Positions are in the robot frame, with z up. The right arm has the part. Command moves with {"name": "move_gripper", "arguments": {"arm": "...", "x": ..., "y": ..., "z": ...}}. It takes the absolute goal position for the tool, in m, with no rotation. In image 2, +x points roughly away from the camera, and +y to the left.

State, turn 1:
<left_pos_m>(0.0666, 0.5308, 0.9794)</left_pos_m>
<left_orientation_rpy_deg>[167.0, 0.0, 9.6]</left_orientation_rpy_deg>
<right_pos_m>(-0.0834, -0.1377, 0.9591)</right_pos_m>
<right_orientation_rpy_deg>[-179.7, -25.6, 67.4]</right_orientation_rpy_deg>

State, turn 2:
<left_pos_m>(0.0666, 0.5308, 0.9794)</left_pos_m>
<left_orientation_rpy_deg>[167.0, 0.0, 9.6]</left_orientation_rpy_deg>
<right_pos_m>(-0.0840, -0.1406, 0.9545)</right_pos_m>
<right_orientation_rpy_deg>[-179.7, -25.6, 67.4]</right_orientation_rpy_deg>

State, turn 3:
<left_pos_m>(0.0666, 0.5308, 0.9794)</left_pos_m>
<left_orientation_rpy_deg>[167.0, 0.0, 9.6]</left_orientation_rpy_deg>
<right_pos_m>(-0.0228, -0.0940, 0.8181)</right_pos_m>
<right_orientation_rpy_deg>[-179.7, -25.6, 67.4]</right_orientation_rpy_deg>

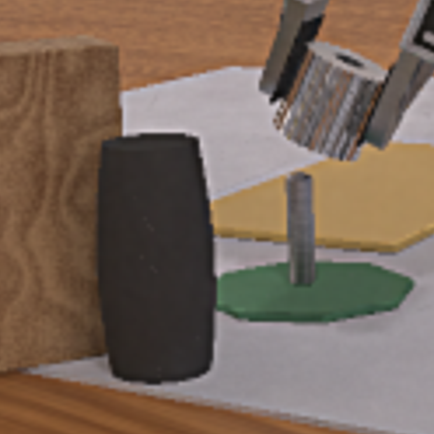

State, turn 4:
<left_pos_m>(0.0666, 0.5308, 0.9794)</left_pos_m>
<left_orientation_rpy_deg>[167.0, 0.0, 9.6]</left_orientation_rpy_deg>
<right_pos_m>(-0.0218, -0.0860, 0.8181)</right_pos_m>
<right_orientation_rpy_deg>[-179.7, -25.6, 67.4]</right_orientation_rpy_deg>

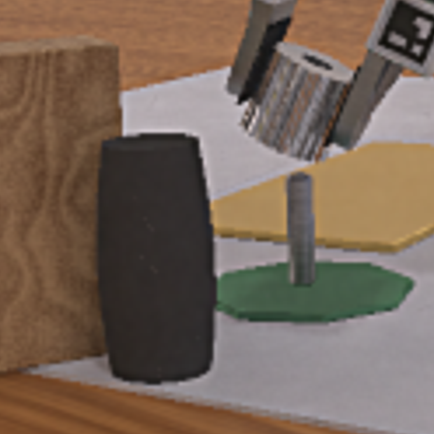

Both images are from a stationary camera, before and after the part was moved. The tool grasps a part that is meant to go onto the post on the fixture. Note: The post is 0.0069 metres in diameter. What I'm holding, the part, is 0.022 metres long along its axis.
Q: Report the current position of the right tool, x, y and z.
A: (-0.0218, -0.0860, 0.8181)

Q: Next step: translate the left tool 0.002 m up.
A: {"name": "move_gripper", "arguments": {"arm": "left", "x": 0.0666, "y": 0.5308, "z": 0.9814}}

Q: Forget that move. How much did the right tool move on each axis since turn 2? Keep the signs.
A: (0.0622, 0.0546, -0.1364)
